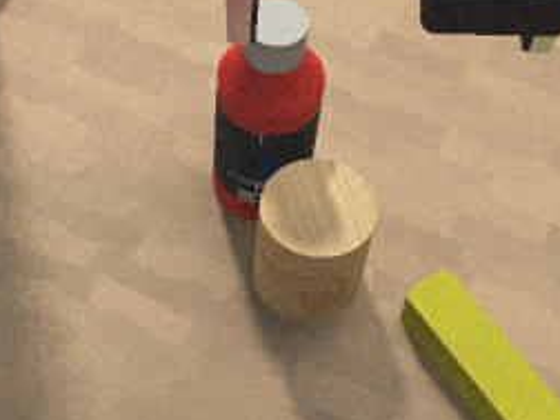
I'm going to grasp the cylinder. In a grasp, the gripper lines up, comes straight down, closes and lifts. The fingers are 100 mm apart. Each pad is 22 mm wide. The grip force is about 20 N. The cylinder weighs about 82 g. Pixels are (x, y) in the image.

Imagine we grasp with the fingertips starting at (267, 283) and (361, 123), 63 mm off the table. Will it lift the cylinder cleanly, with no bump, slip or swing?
No
